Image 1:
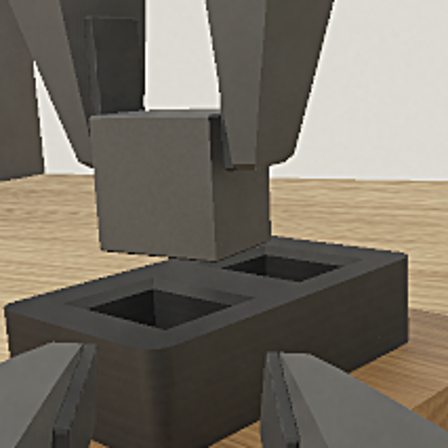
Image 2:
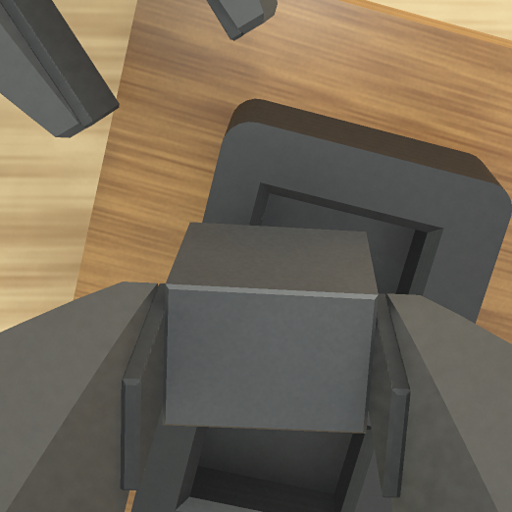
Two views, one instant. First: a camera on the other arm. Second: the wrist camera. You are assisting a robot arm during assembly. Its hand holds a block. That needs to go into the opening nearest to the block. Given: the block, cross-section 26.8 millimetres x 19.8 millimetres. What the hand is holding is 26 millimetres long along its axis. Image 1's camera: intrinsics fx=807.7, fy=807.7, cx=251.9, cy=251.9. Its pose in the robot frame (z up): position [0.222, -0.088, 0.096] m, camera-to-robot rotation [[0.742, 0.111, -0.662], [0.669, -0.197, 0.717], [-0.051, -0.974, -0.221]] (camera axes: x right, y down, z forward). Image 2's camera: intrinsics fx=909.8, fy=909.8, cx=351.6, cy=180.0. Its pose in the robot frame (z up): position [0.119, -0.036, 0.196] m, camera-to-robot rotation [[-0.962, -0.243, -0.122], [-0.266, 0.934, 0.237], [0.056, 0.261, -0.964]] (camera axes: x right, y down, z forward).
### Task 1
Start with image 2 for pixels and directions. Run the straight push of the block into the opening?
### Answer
No. Turn the block 11° clockwise, as seen from its rear end. Shift the block 10 mm right and 3 mm to the far side. Then push it straight in.
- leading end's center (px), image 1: [186, 246]
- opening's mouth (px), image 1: [158, 300]
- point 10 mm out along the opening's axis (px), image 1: [154, 253]
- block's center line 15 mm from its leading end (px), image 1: [182, 169]
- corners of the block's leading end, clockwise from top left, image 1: [103, 251], [162, 233], [268, 241], [215, 262]
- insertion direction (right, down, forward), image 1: [0.05, 0.97, 0.22]
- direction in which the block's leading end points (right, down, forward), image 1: [0.04, 0.97, 0.22]
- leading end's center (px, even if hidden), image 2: [275, 286]
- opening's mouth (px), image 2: [333, 273]
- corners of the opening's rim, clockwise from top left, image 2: [269, 196], [429, 236], [394, 346], [239, 310]
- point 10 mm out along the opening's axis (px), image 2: [336, 295]
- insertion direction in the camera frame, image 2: [-0.06, -0.26, 0.96]
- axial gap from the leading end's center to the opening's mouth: 13 mm
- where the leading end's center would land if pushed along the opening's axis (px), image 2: [277, 258]
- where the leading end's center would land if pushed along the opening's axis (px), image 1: [191, 308]
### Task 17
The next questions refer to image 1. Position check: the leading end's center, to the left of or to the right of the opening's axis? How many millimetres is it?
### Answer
6 mm right
